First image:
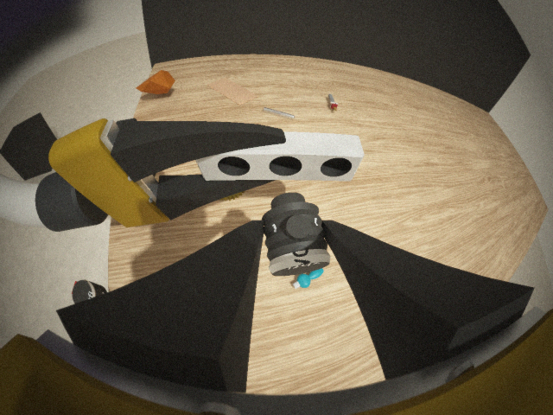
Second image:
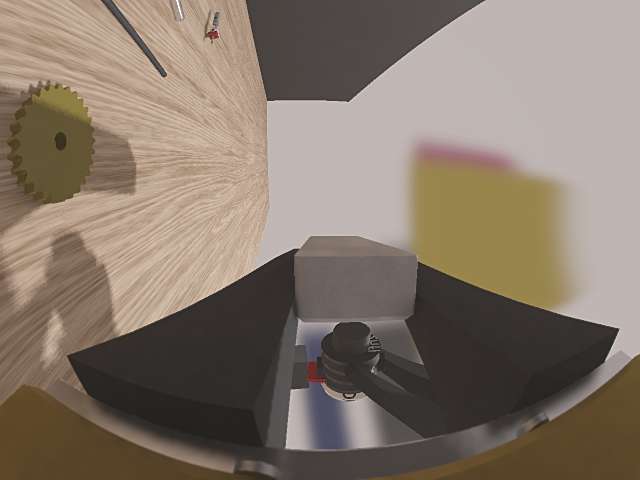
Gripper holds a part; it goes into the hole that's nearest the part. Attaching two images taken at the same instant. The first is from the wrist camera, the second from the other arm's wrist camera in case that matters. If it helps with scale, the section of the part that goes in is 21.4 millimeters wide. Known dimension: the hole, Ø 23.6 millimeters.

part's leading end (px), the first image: (287, 200)
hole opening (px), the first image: (285, 166)
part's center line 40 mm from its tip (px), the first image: (299, 264)
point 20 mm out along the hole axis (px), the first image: (286, 190)
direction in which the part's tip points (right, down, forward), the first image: [-0.15, -0.89, 0.44]
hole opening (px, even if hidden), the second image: (343, 277)
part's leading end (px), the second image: (351, 329)
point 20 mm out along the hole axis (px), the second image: (342, 312)
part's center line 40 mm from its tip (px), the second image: (348, 380)
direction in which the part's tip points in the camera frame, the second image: [0.00, -0.98, -0.22]
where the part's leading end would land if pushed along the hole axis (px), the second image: (353, 276)
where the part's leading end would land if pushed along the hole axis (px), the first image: (286, 161)
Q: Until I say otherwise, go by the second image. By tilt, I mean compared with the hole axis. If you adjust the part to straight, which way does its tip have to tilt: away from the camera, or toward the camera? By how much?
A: Away from the camera, 9 degrees
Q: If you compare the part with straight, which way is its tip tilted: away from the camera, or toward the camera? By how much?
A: Toward the camera, 9 degrees
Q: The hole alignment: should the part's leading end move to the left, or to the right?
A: left
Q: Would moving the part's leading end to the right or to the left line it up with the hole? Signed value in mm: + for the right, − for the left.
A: -6
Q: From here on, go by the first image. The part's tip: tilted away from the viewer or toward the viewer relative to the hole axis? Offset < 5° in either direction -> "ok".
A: ok
